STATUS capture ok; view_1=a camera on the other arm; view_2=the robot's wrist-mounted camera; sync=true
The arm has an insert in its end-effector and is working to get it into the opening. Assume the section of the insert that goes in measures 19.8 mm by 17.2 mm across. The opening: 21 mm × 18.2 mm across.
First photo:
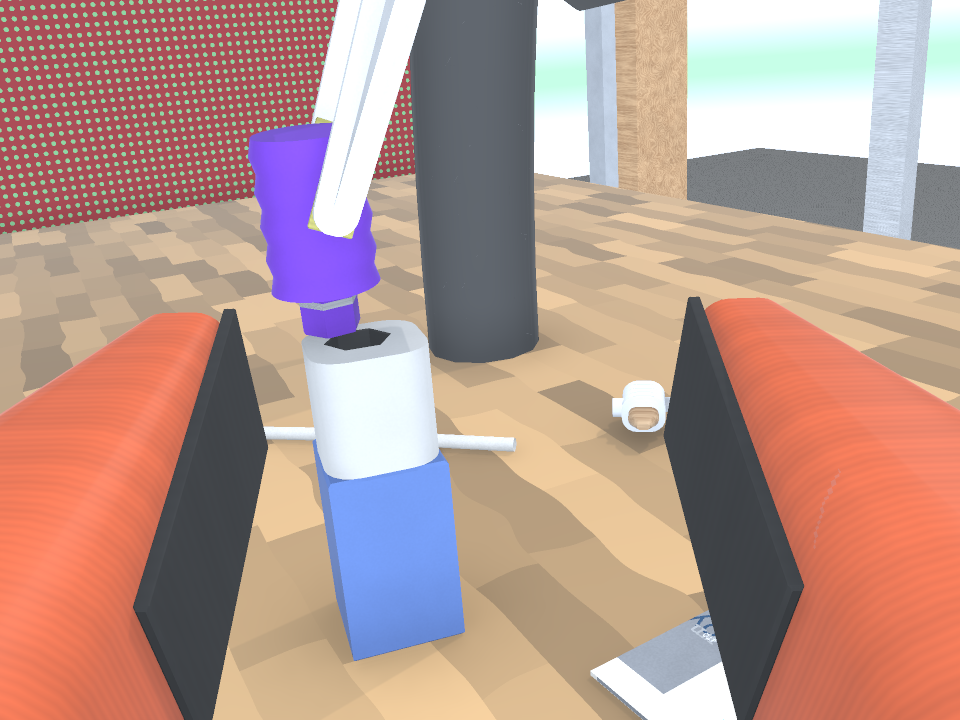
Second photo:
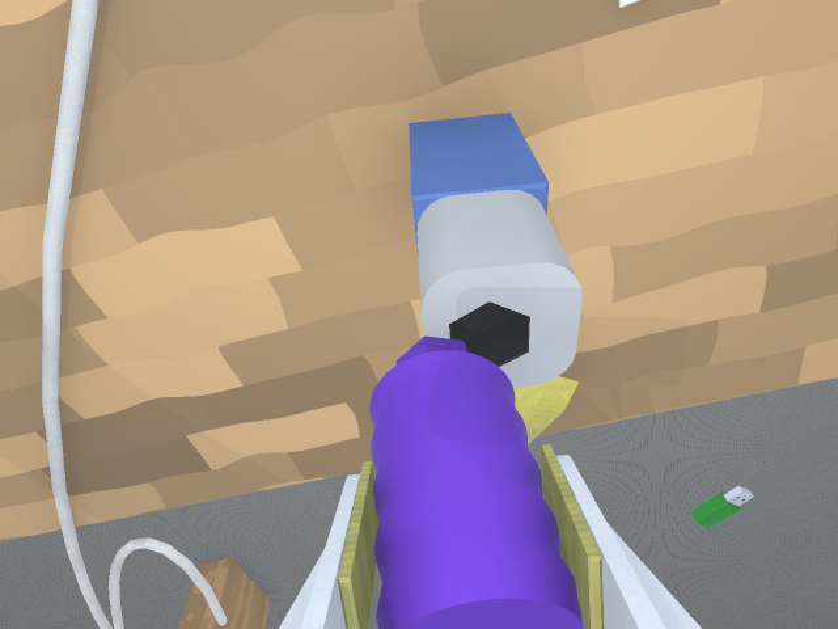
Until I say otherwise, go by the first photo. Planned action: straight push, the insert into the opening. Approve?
Not yet. Swing the insert's tail end 4 deg farther from the camera, pivoting on its leading end. Twist it 11 deg clockwise, as seen from its tail end. Shift the insert 7 mm right and 13 mm closer to the camera. Then guide it straight in.
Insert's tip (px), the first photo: (332, 327)
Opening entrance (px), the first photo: (357, 338)
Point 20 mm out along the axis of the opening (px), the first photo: (349, 278)
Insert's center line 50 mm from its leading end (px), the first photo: (310, 177)
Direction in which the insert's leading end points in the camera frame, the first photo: [0.07, 0.91, 0.40]
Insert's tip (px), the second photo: (435, 363)
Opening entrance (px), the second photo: (489, 338)
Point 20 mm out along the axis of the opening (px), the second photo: (502, 399)
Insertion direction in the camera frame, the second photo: [-0.03, -0.60, 0.80]
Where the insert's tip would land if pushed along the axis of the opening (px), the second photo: (435, 361)
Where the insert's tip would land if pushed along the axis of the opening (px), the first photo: (333, 330)
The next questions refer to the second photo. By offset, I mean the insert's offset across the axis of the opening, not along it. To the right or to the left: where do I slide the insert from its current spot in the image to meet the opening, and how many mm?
To the right, 14 mm
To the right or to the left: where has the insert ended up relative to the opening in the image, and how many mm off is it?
To the left, 14 mm
